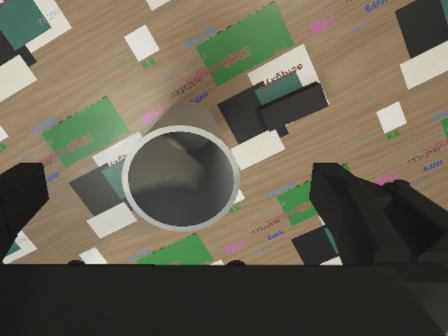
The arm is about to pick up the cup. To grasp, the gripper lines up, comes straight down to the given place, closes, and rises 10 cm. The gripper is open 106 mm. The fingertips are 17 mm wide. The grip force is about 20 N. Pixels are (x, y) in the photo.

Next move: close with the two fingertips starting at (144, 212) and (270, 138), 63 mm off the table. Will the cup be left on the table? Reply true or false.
false
